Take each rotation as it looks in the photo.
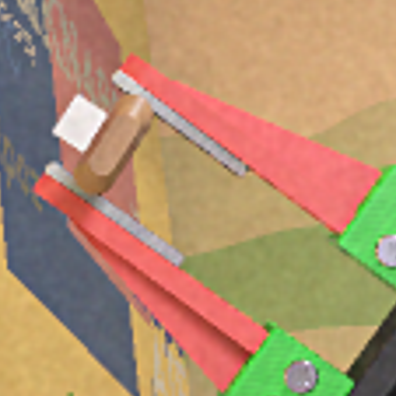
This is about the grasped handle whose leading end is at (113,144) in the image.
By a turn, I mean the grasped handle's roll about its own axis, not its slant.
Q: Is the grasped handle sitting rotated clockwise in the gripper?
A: No
